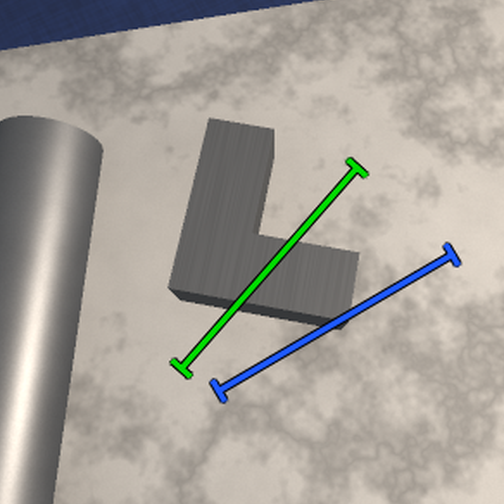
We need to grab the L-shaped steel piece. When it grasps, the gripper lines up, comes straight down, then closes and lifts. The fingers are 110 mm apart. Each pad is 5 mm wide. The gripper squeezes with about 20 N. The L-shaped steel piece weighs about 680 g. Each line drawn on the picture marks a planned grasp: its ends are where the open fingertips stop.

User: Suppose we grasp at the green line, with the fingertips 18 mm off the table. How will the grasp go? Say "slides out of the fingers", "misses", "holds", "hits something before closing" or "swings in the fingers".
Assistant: swings in the fingers
